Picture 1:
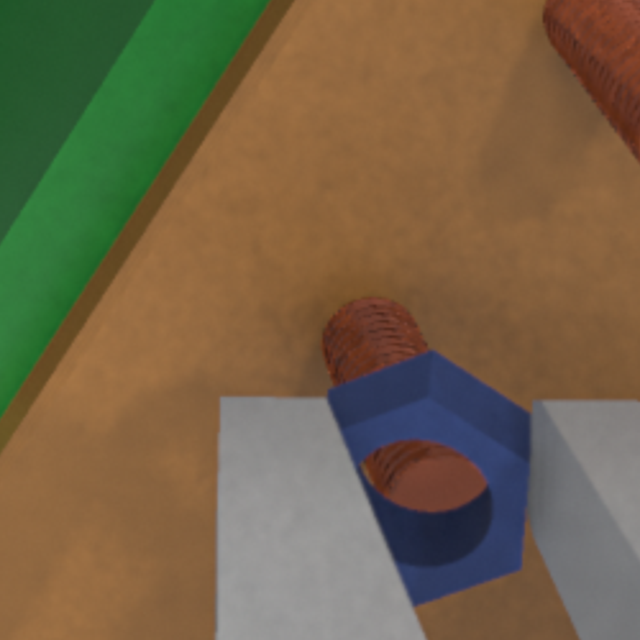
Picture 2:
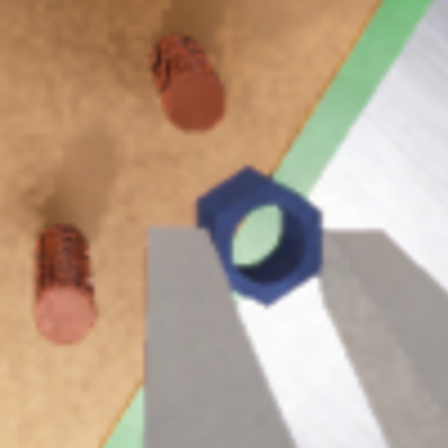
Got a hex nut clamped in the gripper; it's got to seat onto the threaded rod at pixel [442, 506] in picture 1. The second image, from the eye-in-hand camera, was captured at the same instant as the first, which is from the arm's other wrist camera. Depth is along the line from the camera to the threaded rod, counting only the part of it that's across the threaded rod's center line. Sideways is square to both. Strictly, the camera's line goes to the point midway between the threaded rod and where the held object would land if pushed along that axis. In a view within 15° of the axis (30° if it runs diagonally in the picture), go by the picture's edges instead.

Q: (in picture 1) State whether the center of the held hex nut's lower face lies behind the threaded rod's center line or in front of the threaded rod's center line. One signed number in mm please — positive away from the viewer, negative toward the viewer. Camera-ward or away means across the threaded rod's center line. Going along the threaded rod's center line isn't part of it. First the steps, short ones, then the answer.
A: Picture 1: leading end at (425, 450), threaded rod at (442, 506)
Picture 2: leading end at (245, 226), threaded rod at (195, 103)
Let g be the gap along the axis, d the offset away from picture 1's camera, and s the offset to the right in picture 1
s ≈ 0.4 mm
In picture 1 it looks -2.7 mm out along the axis: 0.54 g + 0.84 d = -2.7
In picture 2 it looks 11.3 mm out along the axis: 0.25 g - 0.97 d + 0.01 s = 11.3
Solving: g = 9.4 mm, d = -9.2 mm
Answer: -9.2

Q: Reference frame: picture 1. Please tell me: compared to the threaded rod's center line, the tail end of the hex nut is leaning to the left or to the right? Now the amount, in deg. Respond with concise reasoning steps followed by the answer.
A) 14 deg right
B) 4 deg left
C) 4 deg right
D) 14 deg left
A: Leading end at (425, 450)
10 mm back along its center line: (414, 559)
If it were straight, that would be at (475, 561)
The difference has a component of 55.1 px to the left
At about 22.34 px/mm, that's 55.1 / 22.34 = 2.5 mm
Its tail end leans asin(2.5 / 10) = 14° that way, so its leading end points to the right
Answer: D
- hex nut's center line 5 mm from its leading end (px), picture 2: (269, 244)
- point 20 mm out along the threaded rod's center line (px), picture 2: (221, 162)
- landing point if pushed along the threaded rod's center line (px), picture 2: (231, 194)
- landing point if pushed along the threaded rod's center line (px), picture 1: (385, 359)
